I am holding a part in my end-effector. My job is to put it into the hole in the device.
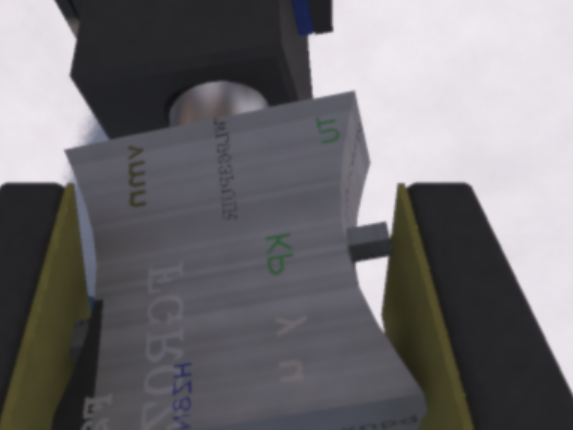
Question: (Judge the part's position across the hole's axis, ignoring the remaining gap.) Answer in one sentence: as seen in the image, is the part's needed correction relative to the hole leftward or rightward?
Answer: Its needed correction is leftward.

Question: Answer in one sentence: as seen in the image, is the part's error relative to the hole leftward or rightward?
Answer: Its error is rightward.

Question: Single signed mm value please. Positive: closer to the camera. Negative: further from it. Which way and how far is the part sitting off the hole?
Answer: 5.5

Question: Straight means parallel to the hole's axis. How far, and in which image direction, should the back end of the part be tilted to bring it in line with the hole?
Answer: 4.1° to the left

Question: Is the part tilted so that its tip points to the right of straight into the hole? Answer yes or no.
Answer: no

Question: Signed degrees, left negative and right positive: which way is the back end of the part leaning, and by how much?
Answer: +4.1°
